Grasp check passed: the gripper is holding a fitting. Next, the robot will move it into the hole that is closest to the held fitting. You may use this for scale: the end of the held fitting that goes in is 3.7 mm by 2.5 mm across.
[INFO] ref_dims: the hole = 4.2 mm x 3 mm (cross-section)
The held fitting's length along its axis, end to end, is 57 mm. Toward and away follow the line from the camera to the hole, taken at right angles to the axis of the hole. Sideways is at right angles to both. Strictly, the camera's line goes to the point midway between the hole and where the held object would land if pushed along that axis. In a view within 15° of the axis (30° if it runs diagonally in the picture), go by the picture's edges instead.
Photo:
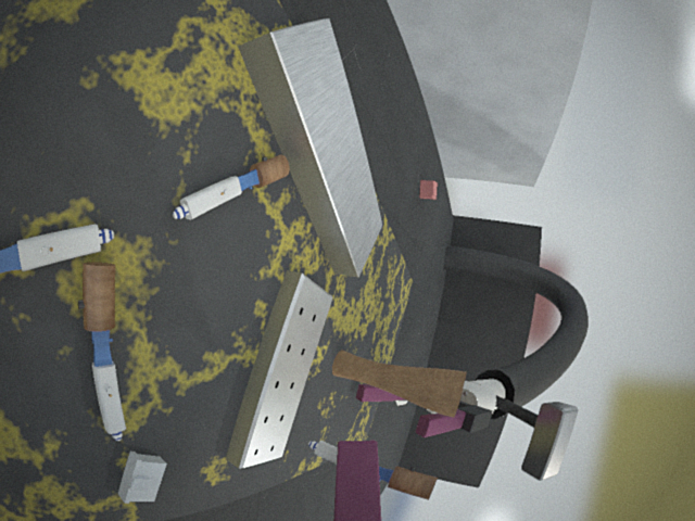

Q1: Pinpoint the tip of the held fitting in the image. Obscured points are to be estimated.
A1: (309, 443)
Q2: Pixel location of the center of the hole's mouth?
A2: (266, 419)
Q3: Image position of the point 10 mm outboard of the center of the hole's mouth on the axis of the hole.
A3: (282, 428)
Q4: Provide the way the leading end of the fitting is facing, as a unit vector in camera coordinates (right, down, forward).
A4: [-0.88, -0.12, 0.46]
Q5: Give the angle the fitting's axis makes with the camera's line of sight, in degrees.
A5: 66°
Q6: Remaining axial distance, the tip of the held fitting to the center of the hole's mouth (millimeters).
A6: 25 mm
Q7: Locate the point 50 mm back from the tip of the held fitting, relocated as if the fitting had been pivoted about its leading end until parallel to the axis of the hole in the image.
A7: (417, 482)
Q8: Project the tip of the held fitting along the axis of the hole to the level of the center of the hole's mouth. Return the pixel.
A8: (265, 421)
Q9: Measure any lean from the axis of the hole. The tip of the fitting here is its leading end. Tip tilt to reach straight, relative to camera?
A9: 2° toward the camera.
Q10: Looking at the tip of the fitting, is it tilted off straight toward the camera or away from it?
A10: Away
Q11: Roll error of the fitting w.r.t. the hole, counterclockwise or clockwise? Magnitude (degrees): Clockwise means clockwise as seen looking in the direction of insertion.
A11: Hard to tell from this view: somewhere between 42° clockwise and 23° counterclockwise. I'd look again from closer, or from another side.
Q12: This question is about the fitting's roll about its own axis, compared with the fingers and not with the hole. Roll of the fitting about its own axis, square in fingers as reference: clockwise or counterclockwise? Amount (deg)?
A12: Can't tell exactly from this view: probably between 10° clockwise and 55° counterclockwise. A closer look or another angle would help.
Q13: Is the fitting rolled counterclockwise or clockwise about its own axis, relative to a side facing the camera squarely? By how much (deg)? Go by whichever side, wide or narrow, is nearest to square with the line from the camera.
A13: Unclear from this view: somewhere between 42° clockwise and 23° counterclockwise. A closer look or another angle would help.
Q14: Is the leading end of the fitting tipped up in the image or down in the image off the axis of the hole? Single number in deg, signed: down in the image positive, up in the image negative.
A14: -1
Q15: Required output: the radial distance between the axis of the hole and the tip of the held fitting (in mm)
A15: 1 mm
